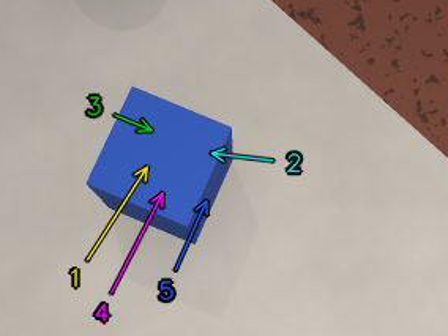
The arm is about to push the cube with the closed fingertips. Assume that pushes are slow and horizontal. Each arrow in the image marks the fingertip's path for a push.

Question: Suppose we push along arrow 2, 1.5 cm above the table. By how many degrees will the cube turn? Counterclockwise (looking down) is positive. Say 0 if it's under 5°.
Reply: 24

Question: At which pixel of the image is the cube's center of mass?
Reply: (165, 170)
